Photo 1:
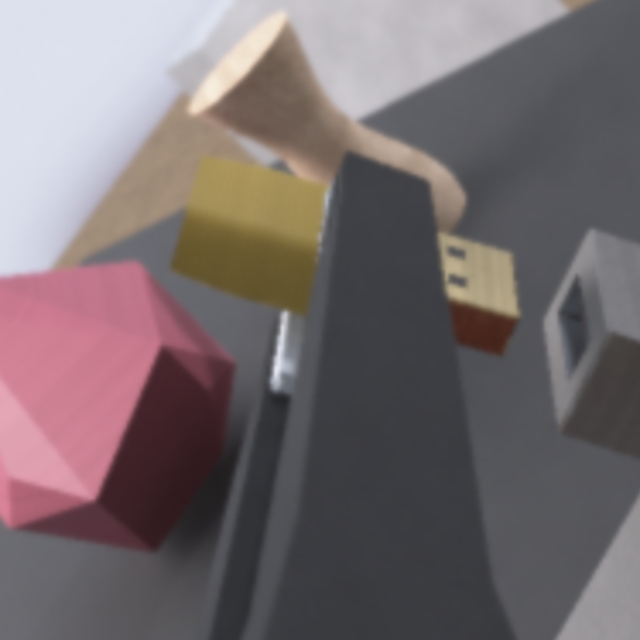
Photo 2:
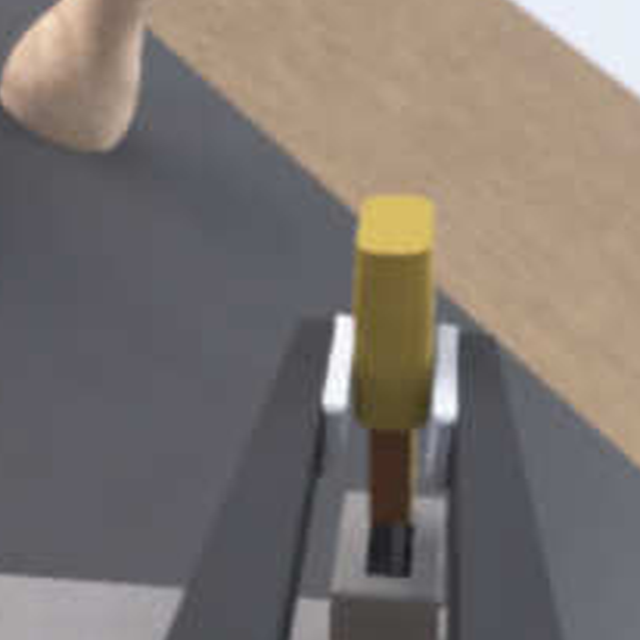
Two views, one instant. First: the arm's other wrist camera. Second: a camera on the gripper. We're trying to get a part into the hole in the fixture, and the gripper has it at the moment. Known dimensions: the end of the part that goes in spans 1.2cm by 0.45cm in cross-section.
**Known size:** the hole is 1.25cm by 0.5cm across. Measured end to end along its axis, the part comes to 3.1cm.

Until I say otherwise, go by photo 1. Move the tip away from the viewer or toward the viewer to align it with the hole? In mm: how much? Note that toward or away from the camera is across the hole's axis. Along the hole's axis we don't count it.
0 mm

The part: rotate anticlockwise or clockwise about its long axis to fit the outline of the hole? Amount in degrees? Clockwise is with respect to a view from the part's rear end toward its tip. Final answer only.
0 degrees

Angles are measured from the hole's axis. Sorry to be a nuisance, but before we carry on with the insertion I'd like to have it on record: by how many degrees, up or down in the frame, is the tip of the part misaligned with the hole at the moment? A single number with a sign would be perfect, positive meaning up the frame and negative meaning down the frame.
+2°

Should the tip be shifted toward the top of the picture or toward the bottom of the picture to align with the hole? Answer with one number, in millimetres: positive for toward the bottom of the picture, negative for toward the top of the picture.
0

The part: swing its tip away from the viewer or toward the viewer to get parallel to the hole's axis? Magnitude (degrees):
1 degree away
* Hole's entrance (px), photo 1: (573, 326)
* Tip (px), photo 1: (508, 304)
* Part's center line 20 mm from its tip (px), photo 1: (298, 243)
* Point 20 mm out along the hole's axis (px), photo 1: (367, 258)
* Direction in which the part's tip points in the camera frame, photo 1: [0.96, 0.27, 0.06]
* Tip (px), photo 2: (393, 492)
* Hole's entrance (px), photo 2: (390, 541)
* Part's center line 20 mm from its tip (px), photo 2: (395, 323)
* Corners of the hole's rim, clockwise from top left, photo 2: (371, 507), (415, 510), (411, 579), (363, 575)
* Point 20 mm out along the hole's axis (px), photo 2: (399, 380)
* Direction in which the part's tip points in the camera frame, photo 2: [0.02, 0.87, 0.49]
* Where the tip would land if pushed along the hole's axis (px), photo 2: (390, 541)
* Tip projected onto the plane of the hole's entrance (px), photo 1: (573, 325)
